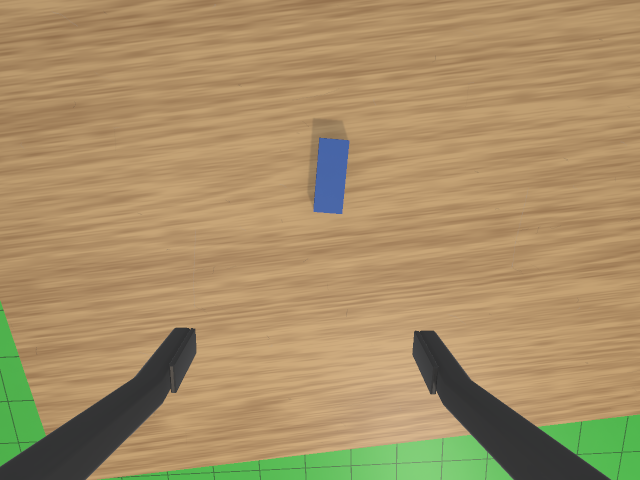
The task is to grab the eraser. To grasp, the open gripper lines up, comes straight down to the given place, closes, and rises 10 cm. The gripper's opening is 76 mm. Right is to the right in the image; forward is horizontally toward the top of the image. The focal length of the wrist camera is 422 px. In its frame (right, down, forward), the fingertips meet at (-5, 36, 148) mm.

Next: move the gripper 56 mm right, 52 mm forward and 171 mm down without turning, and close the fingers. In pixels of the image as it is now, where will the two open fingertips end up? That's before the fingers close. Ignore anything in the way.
(332, 157) and (438, 160)

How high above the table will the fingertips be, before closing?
4 mm

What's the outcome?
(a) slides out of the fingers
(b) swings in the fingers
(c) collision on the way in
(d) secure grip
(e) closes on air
c

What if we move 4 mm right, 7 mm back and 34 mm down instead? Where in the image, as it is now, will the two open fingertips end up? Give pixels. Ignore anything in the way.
(227, 317) and (402, 319)

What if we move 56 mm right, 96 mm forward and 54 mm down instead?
(348, 68) and (527, 74)
